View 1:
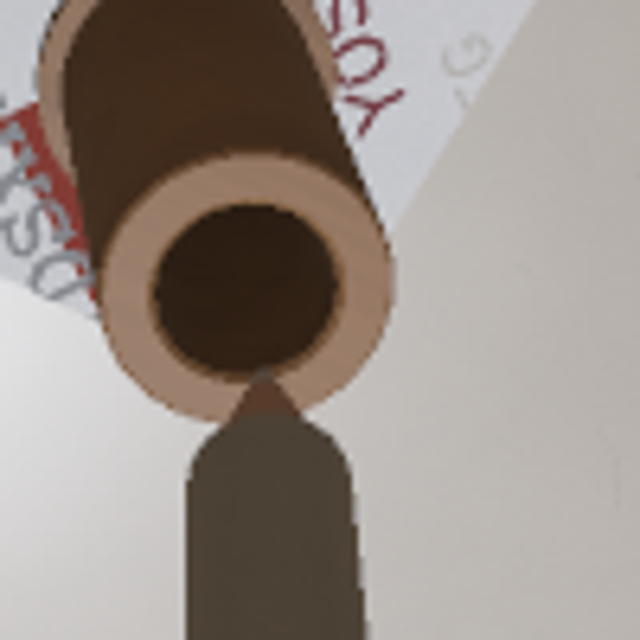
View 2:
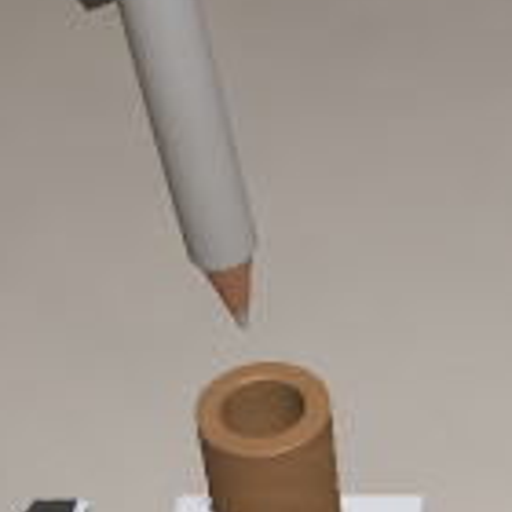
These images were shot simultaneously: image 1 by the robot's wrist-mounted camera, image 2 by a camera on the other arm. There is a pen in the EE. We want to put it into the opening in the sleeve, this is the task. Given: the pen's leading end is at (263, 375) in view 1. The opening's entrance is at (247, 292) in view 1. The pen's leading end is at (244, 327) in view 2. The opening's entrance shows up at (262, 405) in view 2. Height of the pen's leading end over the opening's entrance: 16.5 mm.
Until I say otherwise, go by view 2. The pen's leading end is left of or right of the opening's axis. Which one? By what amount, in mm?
left, 1.0 mm
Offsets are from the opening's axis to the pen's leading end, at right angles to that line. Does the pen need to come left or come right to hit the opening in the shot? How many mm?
Right, 1.0 mm
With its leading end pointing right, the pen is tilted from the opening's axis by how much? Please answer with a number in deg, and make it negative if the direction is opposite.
5
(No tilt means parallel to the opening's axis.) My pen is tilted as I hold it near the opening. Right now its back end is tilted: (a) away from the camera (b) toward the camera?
b
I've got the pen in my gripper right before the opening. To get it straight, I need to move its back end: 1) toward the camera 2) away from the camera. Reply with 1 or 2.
2
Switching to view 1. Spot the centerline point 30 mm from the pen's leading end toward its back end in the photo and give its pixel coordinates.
(274, 587)
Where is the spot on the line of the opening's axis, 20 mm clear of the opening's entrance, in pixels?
(281, 408)
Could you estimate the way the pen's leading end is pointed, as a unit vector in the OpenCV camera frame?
[0.00, -0.51, 0.86]
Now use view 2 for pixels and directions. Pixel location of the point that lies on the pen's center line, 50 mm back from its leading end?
(174, 64)
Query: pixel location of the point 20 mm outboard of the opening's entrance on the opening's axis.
(249, 312)
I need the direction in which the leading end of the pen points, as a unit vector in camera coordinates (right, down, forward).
[0.11, 0.69, 0.71]
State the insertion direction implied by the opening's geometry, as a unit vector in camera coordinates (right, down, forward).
[0.02, 0.73, 0.68]
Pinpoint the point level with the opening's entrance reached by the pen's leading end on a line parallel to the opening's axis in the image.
(255, 403)
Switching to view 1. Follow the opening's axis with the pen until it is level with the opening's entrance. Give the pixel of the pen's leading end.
(236, 281)
